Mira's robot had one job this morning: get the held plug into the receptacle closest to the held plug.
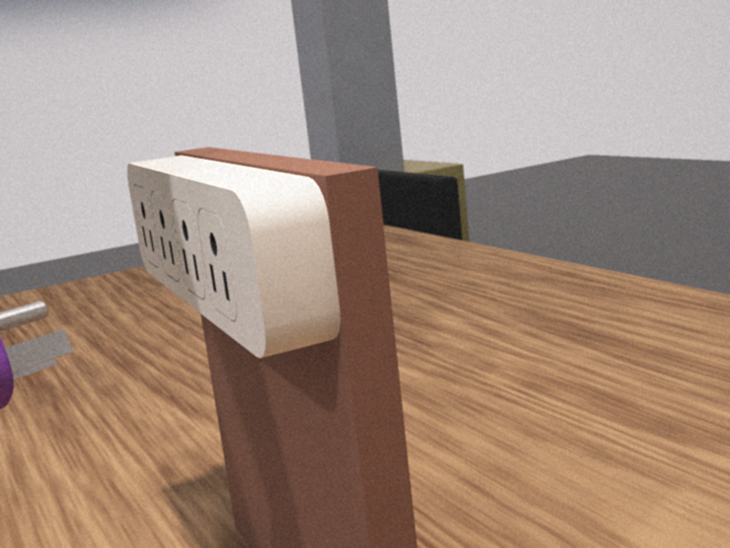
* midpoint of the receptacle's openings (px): (216, 264)
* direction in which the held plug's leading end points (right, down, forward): [0.70, -0.25, 0.67]
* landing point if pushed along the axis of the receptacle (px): (220, 293)
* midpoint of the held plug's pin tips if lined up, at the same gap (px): (46, 298)

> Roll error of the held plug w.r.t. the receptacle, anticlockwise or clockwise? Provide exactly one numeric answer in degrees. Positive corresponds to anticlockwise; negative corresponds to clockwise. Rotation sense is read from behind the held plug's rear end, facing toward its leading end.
+25

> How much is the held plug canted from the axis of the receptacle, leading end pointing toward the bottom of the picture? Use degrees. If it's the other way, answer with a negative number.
-5

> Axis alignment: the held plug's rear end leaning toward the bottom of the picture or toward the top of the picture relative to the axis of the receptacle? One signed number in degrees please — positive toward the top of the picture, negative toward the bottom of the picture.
-5

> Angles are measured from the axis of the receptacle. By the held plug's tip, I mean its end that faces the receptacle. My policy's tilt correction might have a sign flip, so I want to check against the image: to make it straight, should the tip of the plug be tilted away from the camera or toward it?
The tip should be tilted toward the camera.

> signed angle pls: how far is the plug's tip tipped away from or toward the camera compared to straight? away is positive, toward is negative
+18°
